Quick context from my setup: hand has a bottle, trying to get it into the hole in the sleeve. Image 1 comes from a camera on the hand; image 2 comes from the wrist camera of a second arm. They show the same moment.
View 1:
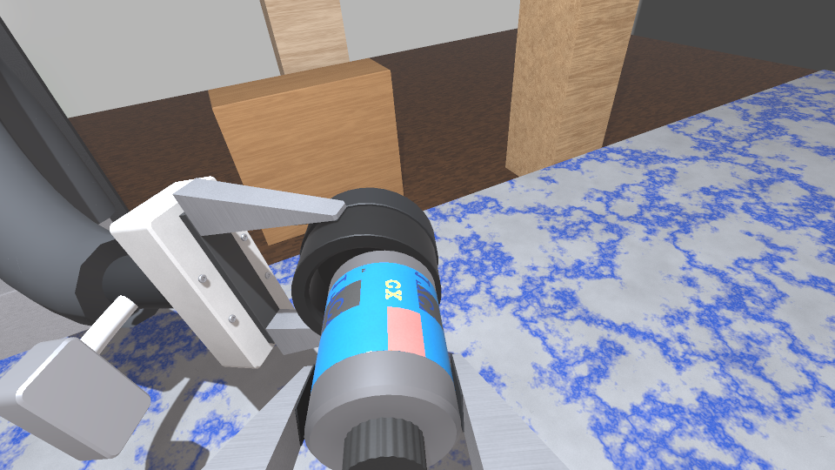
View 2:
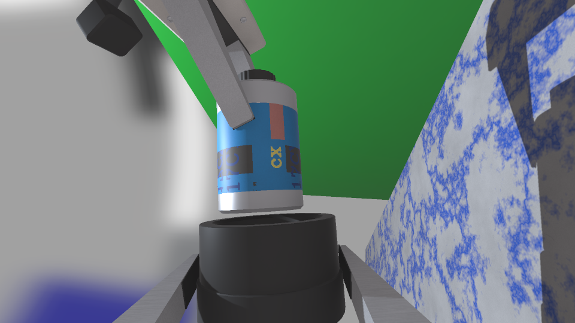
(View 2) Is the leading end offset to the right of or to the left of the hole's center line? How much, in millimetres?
3.8 mm left
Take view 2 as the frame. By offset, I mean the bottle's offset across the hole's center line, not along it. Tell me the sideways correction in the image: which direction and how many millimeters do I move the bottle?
Right, 3.8 mm
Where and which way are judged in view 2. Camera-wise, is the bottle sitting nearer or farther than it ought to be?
farther
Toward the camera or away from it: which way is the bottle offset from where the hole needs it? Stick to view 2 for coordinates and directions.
Away
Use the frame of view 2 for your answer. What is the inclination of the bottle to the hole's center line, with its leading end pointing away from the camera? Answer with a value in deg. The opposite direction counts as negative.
-1.2
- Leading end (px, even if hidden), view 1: (382, 291)
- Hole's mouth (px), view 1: (367, 297)
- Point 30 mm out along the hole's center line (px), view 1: (364, 342)
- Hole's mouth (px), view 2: (268, 218)
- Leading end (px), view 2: (261, 210)
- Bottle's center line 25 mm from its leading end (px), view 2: (260, 171)
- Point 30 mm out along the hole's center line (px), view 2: (266, 167)
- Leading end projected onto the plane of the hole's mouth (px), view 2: (262, 217)
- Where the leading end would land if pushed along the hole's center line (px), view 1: (383, 286)
